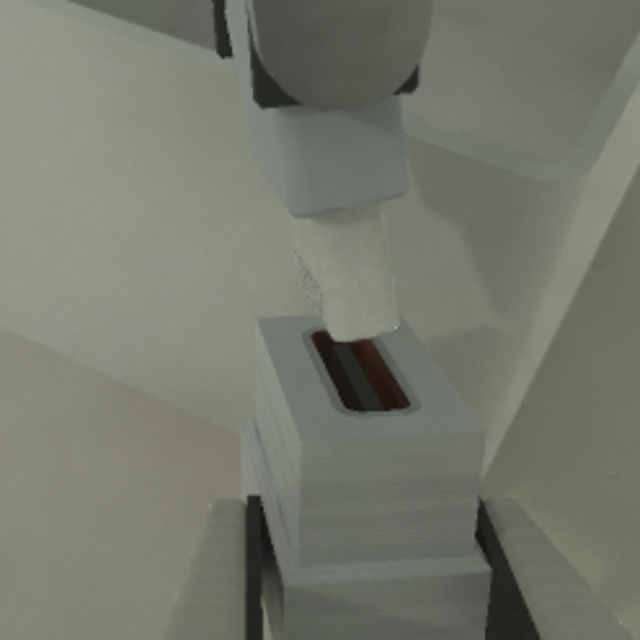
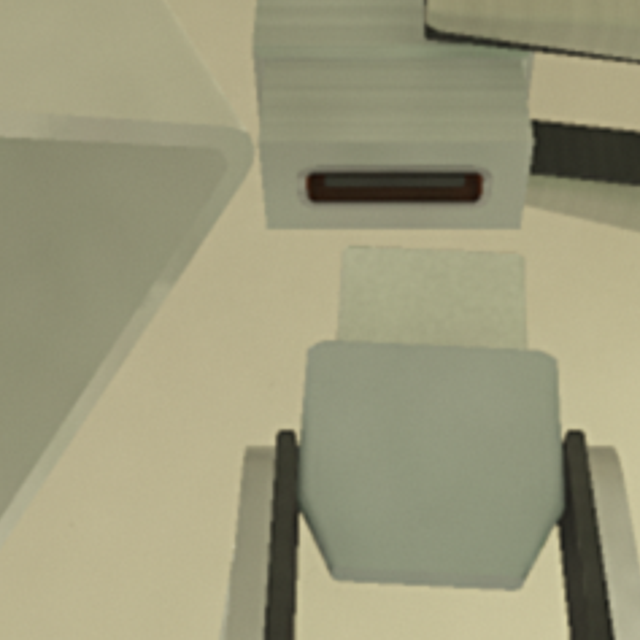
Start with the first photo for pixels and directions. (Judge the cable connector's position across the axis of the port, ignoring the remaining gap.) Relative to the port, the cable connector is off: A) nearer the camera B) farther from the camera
A
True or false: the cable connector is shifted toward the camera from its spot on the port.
True
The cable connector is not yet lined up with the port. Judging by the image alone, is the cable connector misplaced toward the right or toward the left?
Toward the left
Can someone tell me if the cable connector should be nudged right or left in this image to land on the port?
It should be nudged right.
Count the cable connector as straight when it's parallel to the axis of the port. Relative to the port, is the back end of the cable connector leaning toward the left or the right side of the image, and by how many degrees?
Toward the left side, 10.9 degrees
